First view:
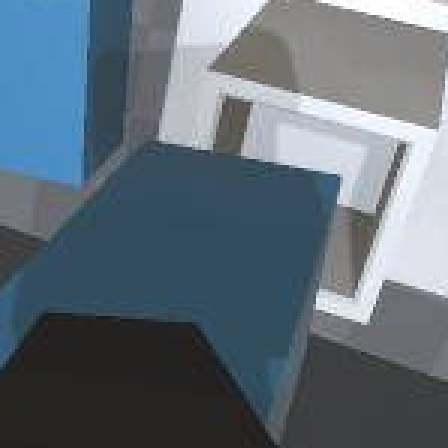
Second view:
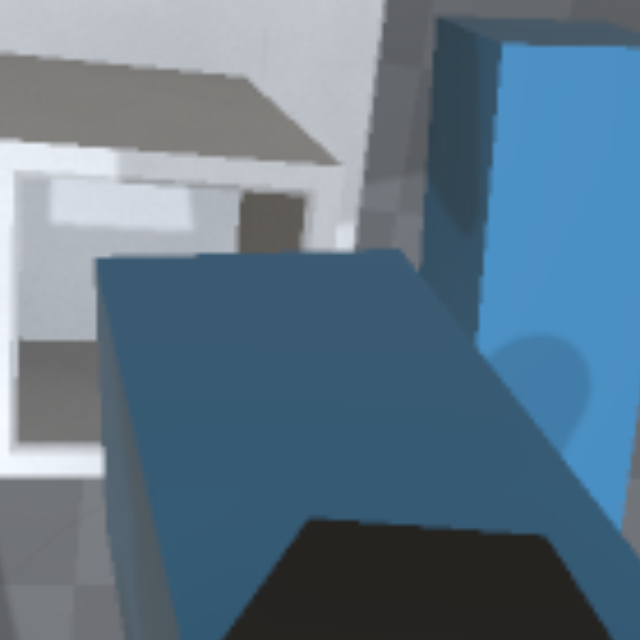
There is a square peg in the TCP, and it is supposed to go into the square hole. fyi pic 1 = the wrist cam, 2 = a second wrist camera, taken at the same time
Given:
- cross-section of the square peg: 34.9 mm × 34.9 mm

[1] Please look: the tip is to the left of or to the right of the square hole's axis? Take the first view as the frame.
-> left
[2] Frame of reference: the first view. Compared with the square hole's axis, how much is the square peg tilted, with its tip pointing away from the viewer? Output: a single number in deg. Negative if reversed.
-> 4
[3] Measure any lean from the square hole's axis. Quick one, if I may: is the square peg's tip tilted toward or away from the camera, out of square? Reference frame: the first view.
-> Away
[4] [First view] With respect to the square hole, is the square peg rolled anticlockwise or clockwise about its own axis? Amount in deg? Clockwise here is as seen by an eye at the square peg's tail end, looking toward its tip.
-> 5° anticlockwise
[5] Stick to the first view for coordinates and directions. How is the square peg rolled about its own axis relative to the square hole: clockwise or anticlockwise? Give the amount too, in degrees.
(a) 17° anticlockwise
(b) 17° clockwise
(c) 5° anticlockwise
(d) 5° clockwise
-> c
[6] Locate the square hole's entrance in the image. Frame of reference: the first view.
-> (290, 202)
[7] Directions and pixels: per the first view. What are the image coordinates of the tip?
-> (228, 246)
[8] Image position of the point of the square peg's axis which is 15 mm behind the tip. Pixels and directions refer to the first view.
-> (209, 281)
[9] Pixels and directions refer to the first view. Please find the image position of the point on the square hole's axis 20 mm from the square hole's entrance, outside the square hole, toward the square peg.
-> (270, 247)
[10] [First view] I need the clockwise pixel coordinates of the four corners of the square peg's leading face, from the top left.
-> (146, 139), (342, 176), (305, 347), (130, 305)
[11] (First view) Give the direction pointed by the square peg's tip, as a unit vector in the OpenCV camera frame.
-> [0.32, -0.43, 0.84]
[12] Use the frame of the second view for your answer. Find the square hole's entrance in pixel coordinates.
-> (161, 323)
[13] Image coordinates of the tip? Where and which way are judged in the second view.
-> (250, 391)
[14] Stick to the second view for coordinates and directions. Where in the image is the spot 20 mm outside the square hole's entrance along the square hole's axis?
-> (184, 377)
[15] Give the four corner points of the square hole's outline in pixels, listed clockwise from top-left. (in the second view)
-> (22, 178), (308, 197), (281, 448), (16, 447)
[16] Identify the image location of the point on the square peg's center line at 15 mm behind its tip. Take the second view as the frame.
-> (273, 450)
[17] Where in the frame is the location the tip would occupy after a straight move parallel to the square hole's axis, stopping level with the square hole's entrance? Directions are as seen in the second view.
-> (215, 325)
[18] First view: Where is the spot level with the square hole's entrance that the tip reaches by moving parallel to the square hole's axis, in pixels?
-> (256, 192)
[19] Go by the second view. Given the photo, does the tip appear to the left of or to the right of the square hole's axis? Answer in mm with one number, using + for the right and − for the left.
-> 6.4
